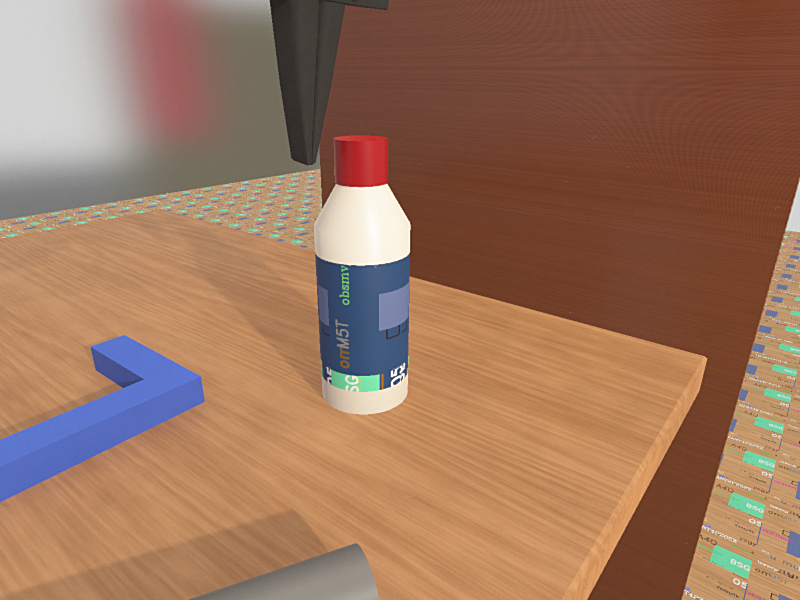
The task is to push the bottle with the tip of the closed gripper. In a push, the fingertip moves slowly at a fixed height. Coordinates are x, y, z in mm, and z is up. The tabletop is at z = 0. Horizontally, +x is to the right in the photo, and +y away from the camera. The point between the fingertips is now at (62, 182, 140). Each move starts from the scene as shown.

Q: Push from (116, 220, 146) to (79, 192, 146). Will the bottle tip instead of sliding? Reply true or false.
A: true

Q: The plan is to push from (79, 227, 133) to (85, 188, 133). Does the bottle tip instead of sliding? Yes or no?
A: Yes

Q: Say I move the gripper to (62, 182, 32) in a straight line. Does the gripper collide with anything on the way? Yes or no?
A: Yes
